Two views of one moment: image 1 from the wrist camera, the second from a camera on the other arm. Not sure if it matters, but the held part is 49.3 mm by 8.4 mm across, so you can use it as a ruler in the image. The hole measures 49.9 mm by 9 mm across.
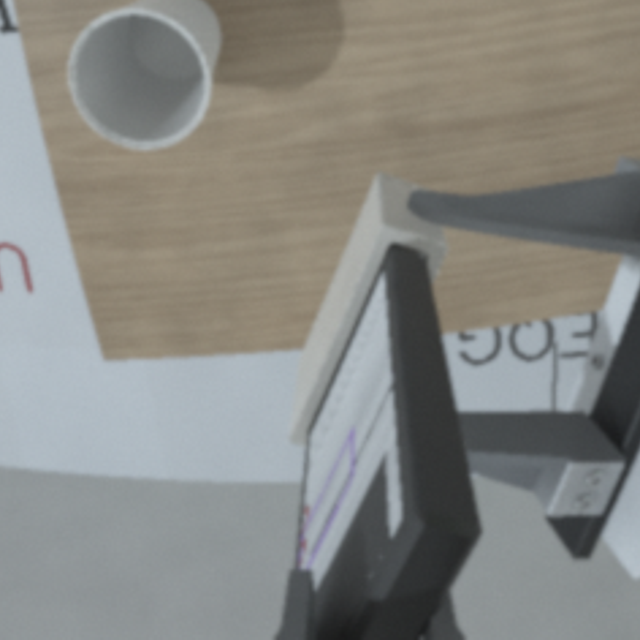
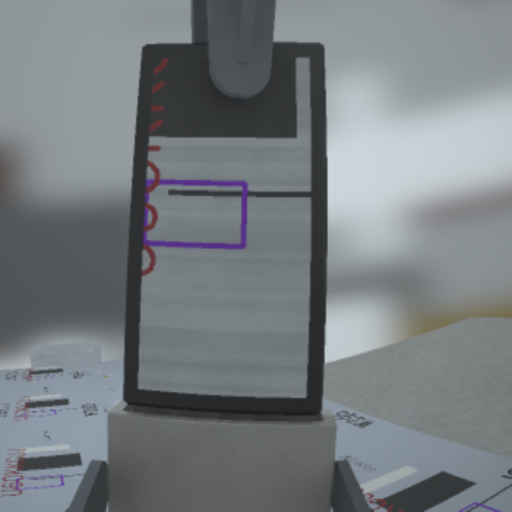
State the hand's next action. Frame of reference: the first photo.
It's lined up and straight, so guide it straight in.
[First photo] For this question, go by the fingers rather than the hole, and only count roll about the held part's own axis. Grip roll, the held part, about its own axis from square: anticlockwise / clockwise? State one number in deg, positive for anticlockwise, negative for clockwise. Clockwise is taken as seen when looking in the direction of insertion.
-22
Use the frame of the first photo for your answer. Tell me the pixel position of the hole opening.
[366, 349]
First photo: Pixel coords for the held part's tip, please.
[365, 353]
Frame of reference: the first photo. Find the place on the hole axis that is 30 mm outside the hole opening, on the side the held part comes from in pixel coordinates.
[368, 418]
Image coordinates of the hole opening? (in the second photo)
[222, 414]
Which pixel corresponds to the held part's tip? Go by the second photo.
[221, 409]
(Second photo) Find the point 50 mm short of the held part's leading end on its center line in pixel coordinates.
[228, 215]
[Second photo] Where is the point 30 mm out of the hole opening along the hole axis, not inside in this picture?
[226, 299]
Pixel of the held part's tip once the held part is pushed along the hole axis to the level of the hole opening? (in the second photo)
[221, 414]
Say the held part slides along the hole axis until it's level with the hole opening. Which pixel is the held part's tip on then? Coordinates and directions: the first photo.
[365, 350]
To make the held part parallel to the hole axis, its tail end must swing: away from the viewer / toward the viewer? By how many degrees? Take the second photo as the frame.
0°
